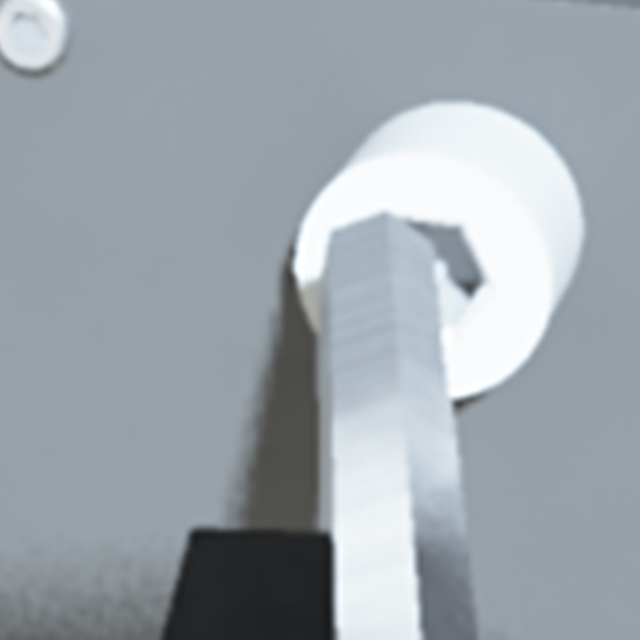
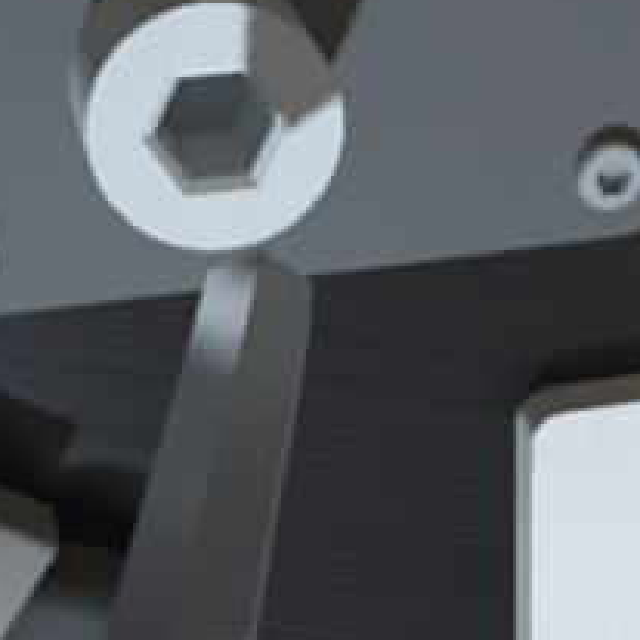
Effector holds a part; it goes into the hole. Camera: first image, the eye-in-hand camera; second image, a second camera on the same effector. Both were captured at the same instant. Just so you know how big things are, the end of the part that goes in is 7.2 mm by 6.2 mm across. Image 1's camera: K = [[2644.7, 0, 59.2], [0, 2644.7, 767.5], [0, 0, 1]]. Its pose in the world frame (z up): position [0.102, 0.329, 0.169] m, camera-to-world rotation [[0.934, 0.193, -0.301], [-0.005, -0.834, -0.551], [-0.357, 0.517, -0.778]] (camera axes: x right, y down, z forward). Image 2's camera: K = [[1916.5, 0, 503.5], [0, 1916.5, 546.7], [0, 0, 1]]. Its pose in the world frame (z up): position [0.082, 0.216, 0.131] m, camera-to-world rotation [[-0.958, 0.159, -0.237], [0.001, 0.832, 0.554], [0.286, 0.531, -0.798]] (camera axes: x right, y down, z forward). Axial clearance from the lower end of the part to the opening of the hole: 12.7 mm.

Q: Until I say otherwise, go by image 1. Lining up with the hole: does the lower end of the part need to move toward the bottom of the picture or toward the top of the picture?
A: Down

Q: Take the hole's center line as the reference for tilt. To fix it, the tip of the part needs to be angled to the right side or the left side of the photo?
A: It needs to be angled to the right side.

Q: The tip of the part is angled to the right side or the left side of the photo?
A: It is angled to the left side.

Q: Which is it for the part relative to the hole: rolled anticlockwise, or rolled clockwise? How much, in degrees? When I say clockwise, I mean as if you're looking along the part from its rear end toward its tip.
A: Anticlockwise, 23 degrees
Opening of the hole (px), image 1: [421, 278]
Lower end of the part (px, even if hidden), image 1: [374, 262]
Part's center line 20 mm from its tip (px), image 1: [384, 408]
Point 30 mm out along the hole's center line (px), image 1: [284, 482]
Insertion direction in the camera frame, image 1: [0.36, -0.52, 0.78]
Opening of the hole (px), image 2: [217, 130]
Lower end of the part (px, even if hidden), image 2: [260, 301]
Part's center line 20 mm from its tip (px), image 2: [220, 476]
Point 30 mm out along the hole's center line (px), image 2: [313, 338]
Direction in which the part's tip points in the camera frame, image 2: [0.00, -0.56, 0.83]
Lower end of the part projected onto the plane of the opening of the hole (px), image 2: [224, 218]
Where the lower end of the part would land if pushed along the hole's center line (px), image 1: [428, 188]
